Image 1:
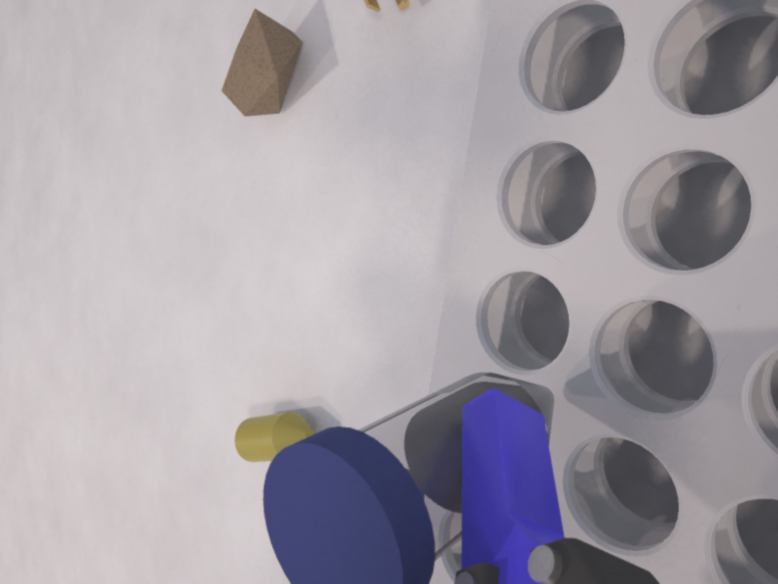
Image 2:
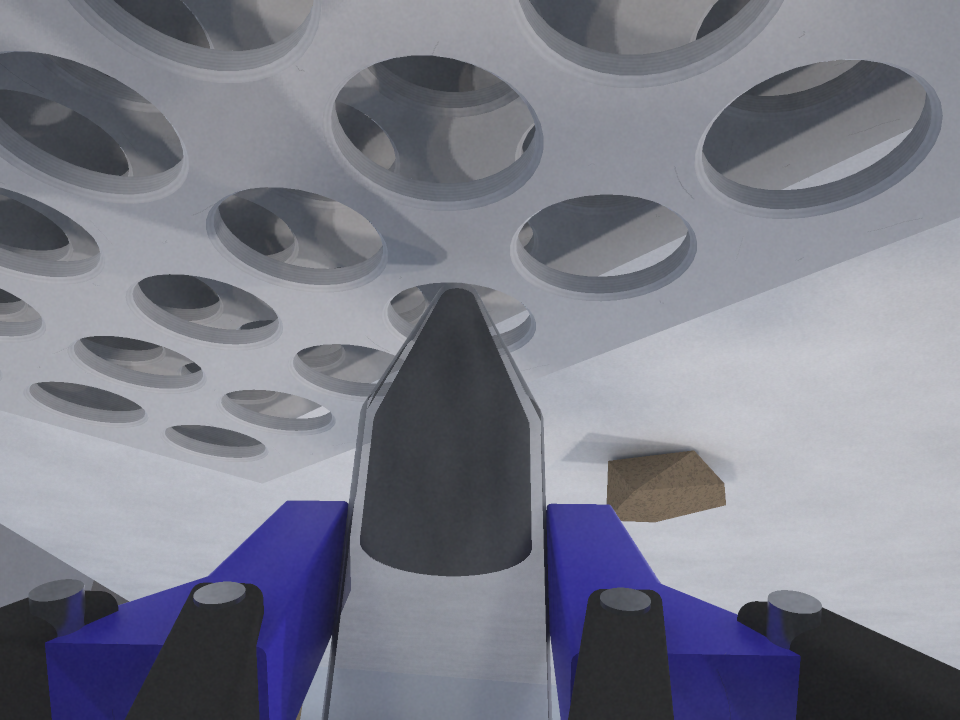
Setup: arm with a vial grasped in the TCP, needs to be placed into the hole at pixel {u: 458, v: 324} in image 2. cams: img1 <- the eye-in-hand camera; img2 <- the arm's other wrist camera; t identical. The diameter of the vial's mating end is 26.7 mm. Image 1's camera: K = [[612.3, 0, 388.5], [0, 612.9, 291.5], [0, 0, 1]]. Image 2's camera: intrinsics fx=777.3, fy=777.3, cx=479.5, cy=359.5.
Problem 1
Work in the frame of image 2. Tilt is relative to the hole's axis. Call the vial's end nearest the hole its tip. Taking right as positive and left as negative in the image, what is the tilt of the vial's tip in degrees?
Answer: -2°
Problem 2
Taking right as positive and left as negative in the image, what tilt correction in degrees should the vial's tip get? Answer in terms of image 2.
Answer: 2°
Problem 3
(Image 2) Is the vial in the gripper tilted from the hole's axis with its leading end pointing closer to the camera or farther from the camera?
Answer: Farther
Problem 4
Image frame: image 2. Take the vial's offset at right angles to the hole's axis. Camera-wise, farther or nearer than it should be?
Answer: Nearer
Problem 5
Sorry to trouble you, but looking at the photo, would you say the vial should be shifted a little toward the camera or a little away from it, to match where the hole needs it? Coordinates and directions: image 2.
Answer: away
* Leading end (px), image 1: [542, 397]
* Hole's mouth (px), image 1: [520, 321]
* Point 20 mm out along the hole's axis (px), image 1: [479, 326]
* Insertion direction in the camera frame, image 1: [0.68, -0.03, 0.74]
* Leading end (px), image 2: [458, 295]
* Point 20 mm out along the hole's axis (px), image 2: [450, 420]
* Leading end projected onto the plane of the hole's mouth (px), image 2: [461, 261]
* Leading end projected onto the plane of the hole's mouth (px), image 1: [554, 394]
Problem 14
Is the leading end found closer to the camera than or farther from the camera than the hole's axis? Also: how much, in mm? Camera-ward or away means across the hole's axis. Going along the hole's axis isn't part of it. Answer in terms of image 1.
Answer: Closer, 4.8 mm
